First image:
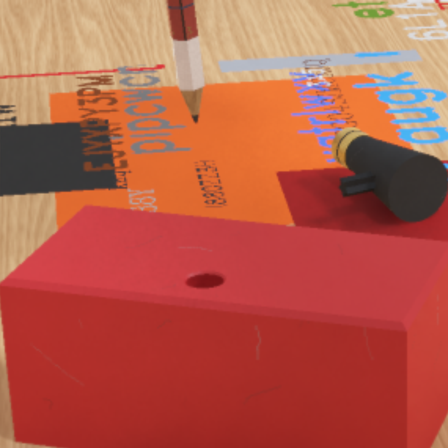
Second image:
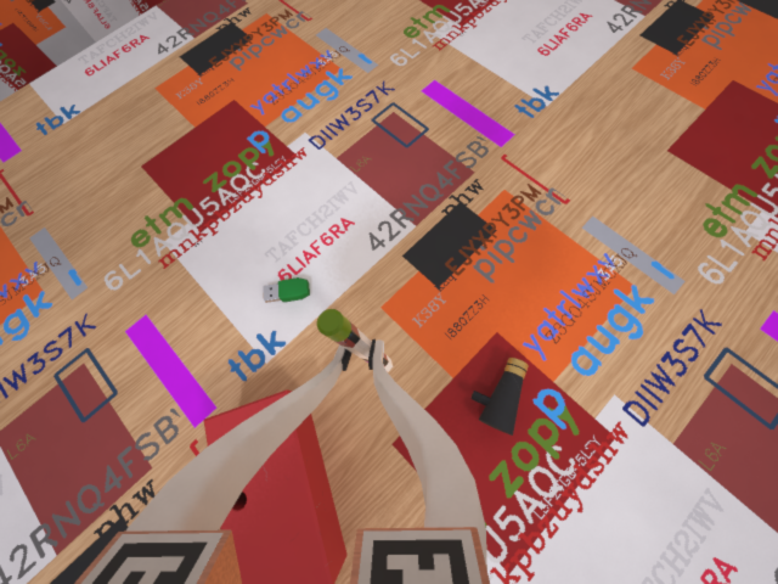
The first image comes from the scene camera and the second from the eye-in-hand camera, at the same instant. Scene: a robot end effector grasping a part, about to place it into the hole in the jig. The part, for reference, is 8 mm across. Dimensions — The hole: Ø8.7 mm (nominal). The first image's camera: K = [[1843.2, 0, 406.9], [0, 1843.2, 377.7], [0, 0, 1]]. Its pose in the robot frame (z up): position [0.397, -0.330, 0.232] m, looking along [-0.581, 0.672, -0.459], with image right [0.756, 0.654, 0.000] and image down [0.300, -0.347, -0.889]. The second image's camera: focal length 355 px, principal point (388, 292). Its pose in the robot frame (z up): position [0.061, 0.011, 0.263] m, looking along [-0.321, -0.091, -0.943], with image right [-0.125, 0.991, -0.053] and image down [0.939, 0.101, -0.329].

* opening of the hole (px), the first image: (204, 279)
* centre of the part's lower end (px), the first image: (196, 122)
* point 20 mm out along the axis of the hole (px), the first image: (200, 197)
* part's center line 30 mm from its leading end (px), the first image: (182, 19)
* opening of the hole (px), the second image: (237, 500)
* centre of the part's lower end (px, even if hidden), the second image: (389, 367)
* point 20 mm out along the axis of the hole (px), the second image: (218, 510)
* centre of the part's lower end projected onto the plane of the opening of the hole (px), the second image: (389, 367)
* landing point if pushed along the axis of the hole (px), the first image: (196, 127)
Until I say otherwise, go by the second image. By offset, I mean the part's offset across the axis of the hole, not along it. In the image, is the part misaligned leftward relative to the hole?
No
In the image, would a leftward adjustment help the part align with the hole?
Yes
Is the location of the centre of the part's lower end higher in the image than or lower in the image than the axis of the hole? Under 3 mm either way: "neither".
higher
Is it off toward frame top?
Yes
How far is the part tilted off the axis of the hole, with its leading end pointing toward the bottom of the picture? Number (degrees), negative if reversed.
0
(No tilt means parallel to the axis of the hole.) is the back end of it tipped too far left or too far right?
left
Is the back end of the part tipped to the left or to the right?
left
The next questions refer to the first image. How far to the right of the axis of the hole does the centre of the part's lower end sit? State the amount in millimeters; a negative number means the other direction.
0.0
